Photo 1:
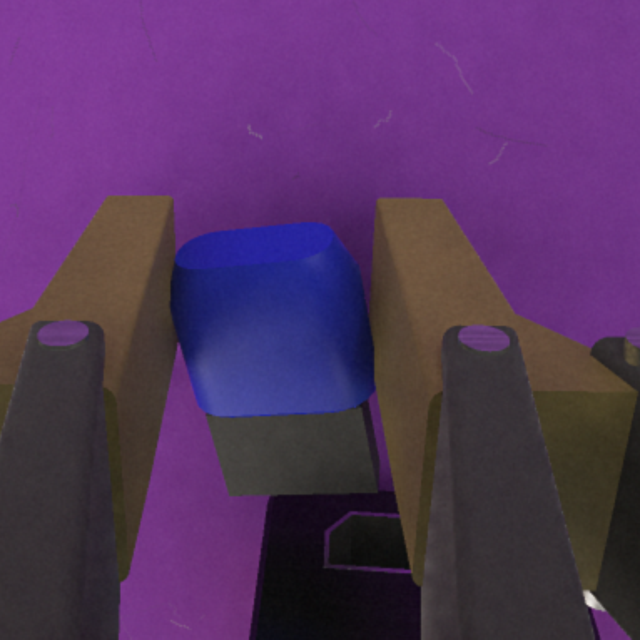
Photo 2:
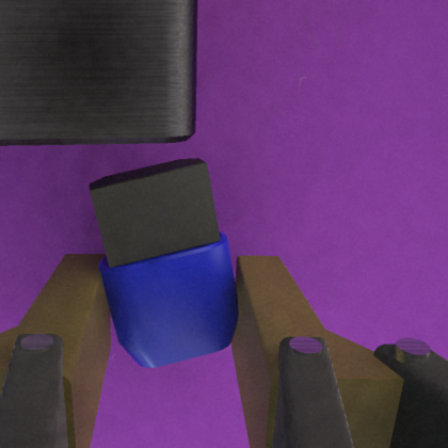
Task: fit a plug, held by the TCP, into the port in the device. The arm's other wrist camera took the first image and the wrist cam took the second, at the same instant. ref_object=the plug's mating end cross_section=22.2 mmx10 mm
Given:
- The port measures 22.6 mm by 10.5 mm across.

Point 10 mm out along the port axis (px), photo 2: (64,174)
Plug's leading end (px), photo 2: (145,171)
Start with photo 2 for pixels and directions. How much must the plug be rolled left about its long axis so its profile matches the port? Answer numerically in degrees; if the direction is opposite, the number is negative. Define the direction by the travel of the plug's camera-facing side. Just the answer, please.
5
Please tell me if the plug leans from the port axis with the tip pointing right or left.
Left
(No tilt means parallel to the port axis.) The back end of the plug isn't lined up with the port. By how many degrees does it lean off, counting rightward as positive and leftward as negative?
+11°
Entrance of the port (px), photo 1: (404,542)
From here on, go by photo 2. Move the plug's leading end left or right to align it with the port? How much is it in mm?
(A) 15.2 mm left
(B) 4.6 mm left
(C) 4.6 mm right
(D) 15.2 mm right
A
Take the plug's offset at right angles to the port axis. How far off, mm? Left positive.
-15.2 mm
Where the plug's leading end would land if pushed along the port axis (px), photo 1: (305,523)
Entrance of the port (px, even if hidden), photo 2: (60,119)
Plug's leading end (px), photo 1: (306,471)
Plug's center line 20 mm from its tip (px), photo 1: (281,363)
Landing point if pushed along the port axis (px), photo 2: (144,116)
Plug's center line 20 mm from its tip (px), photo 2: (166,267)
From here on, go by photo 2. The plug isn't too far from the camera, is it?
Yes, it is.
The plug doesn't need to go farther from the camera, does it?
No, it doesn't.
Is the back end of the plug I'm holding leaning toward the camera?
Yes.
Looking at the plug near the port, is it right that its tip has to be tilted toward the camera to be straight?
Yes
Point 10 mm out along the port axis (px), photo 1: (408,490)
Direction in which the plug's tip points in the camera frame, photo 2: [-0.20, -0.92, -0.35]
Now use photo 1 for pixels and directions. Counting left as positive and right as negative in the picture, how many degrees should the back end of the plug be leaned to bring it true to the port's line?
-11°
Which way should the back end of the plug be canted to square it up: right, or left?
It should be canted right.
